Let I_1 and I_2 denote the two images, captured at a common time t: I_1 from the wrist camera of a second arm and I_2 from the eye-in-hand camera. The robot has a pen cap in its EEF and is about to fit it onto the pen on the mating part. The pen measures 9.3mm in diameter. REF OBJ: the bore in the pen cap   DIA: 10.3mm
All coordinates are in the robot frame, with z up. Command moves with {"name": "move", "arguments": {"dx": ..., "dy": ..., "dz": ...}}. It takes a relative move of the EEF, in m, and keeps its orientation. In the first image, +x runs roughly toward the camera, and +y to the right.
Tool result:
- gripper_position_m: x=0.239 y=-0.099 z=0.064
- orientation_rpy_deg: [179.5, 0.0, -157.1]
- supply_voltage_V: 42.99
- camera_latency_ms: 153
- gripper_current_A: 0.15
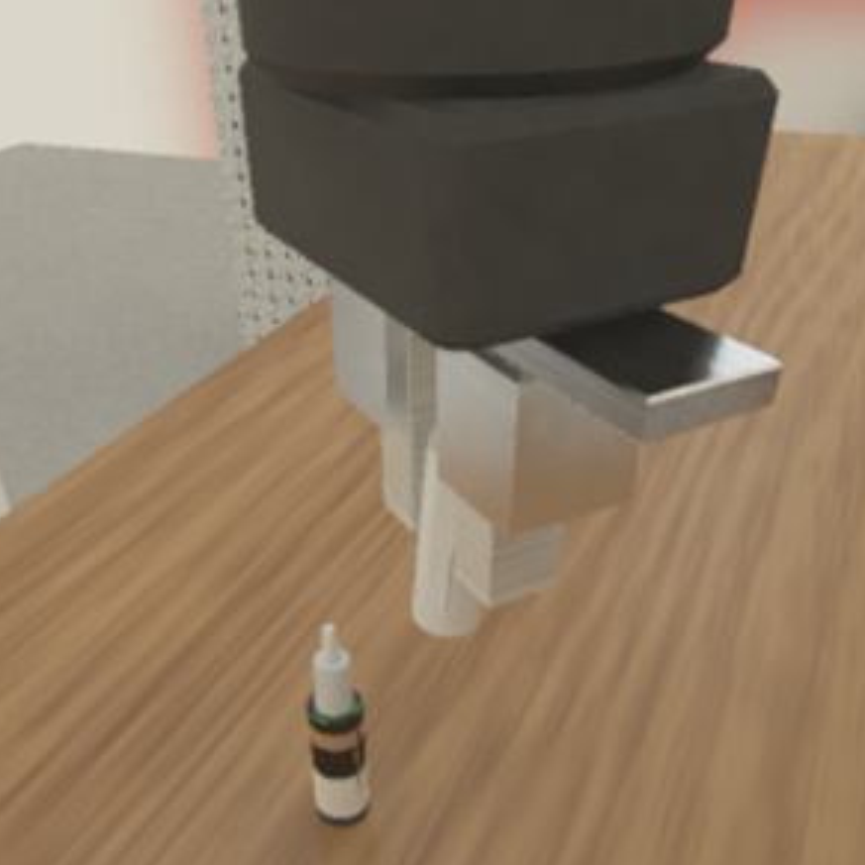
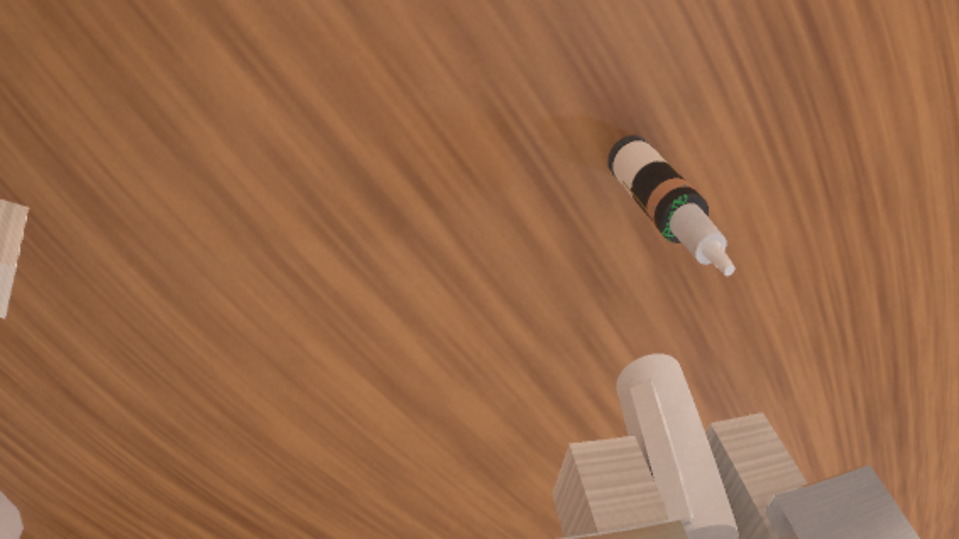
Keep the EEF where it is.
{"name": "move", "arguments": {"dx": 0.000, "dy": 0.000, "dz": 0.000}}
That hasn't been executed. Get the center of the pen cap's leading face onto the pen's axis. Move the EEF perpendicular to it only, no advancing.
{"name": "move", "arguments": {"dx": -0.010, "dy": -0.025, "dz": 0.000}}
